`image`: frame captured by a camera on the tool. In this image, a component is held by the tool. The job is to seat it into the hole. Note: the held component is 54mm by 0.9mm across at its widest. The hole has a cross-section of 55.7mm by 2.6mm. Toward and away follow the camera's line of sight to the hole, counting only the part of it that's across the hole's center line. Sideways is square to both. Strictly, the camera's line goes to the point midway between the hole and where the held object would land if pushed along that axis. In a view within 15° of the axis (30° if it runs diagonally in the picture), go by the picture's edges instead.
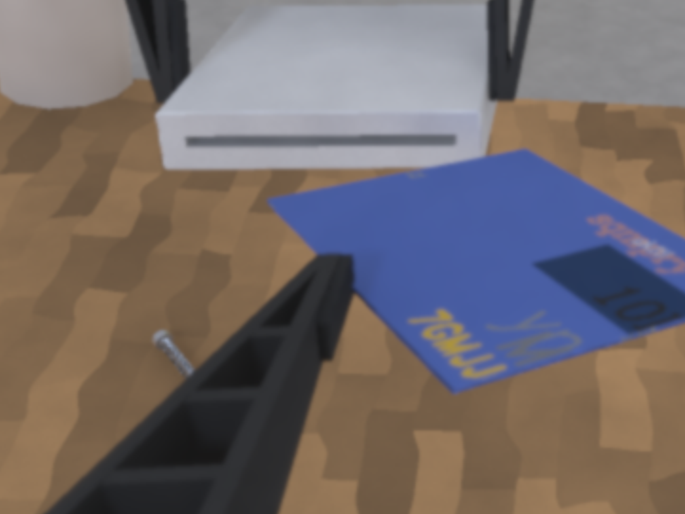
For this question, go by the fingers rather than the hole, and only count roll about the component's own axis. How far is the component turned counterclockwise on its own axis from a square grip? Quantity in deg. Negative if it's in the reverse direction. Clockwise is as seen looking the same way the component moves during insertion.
1

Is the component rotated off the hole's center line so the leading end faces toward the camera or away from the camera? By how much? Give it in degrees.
away, 21°

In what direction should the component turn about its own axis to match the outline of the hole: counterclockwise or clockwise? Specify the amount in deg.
counterclockwise, 1°

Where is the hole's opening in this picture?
[321, 140]

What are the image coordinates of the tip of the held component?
[403, 174]

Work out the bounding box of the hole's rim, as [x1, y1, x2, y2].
[184, 134, 456, 147]

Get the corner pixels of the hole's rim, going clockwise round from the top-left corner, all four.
[184, 136], [455, 134], [456, 145], [186, 147]

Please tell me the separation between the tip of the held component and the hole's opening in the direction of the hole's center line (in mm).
13.7 mm

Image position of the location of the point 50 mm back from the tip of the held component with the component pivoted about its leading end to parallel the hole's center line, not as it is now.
[355, 312]

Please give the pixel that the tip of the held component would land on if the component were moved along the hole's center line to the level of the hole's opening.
[414, 144]
